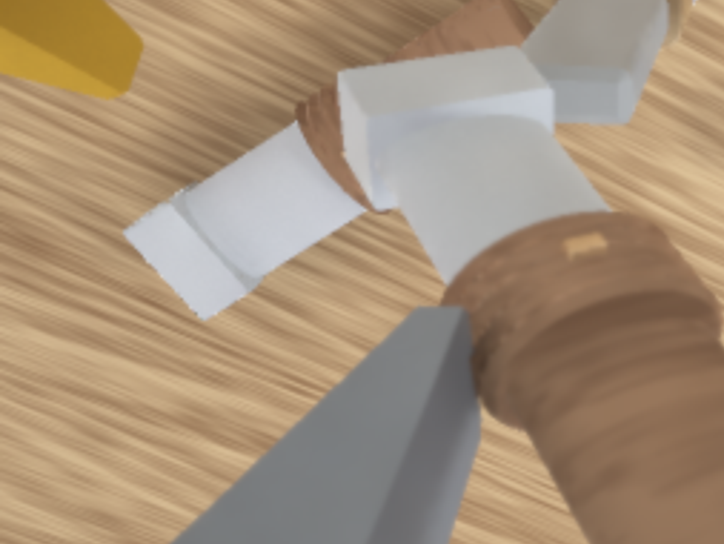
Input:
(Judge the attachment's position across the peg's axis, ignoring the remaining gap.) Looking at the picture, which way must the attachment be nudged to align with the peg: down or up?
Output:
Down
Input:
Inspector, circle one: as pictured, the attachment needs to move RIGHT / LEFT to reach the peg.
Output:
Right
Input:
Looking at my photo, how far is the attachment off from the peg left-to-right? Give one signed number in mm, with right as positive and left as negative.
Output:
-15.1 mm
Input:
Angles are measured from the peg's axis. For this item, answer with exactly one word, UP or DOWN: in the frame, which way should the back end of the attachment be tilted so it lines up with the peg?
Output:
UP
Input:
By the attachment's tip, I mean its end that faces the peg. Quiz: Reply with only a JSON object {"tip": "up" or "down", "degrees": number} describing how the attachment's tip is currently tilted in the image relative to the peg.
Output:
{"tip": "up", "degrees": 17}
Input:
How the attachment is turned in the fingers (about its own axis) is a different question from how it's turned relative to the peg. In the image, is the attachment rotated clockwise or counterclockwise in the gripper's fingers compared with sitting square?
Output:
clockwise
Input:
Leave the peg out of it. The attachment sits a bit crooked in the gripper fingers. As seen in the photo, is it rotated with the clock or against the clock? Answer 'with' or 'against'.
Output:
with
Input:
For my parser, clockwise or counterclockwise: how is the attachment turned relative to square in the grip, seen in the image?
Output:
clockwise
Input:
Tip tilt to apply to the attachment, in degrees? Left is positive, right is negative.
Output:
-29°
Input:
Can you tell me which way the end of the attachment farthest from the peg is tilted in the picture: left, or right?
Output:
Right
